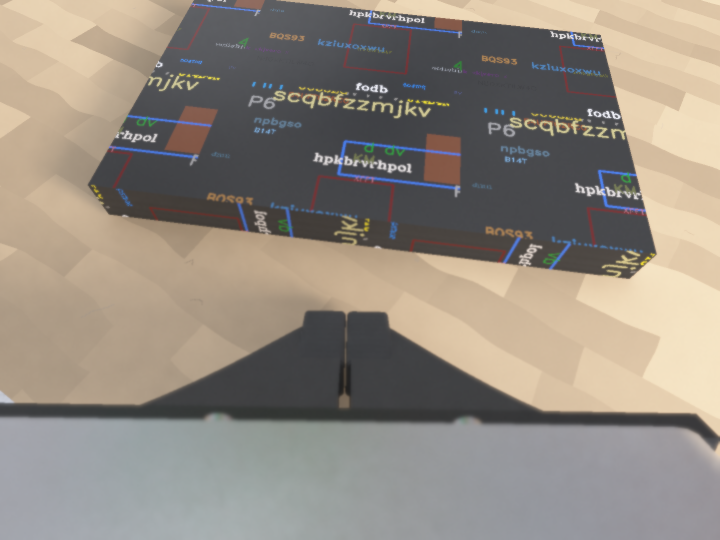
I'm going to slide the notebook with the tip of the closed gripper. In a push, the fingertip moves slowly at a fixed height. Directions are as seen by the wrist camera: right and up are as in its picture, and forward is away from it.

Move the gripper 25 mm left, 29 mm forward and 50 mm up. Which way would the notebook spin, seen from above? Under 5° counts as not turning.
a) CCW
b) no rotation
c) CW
c

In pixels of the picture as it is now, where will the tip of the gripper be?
(268, 152)

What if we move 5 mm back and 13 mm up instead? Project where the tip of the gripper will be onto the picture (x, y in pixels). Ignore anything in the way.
(345, 274)
